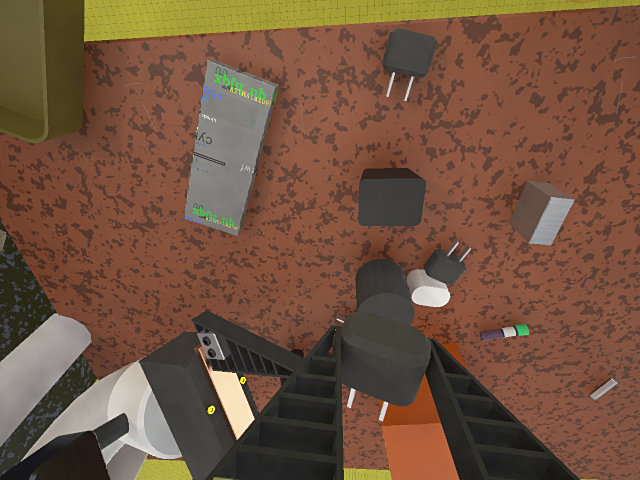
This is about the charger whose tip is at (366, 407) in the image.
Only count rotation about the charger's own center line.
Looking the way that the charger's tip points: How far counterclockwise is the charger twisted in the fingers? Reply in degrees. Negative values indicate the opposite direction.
-18

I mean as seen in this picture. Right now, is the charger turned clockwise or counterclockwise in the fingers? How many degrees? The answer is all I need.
clockwise, 18°

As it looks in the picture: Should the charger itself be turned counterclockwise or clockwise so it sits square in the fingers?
counterclockwise

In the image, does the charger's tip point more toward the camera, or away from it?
away
